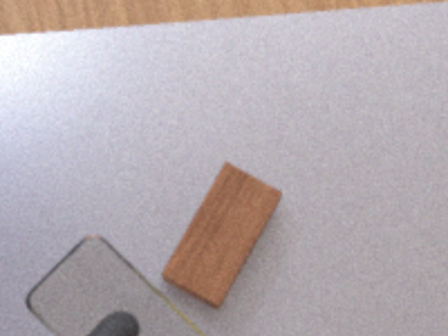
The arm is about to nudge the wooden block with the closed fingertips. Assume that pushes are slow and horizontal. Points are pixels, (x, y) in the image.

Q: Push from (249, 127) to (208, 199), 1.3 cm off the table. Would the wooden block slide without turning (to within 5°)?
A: No
